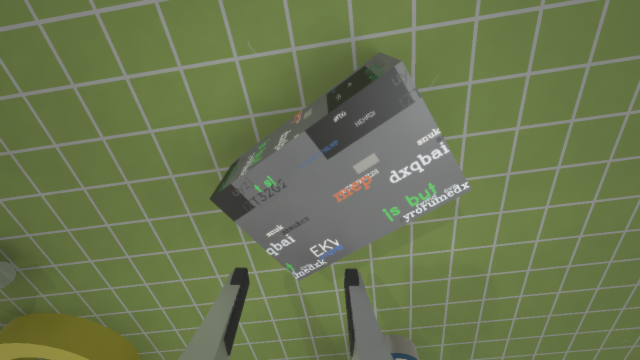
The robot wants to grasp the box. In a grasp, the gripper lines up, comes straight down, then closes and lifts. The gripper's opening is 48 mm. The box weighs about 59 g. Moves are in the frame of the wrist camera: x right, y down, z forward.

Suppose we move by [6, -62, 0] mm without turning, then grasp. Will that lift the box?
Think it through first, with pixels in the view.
Open fingertips: [260, 152] and [355, 154]
Their height above the table: 13 mm
Way in: a finger hits the box at [363, 190].
Answer: No

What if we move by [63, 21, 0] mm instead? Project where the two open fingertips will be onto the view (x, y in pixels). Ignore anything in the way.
[375, 316] and [470, 317]

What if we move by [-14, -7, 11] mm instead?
[227, 255] and [316, 255]

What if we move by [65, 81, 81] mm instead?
[356, 342] and [416, 342]

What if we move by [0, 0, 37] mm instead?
[263, 255] and [339, 256]

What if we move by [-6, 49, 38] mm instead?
[254, 331] and [329, 332]

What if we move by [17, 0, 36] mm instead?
[291, 255] and [366, 256]
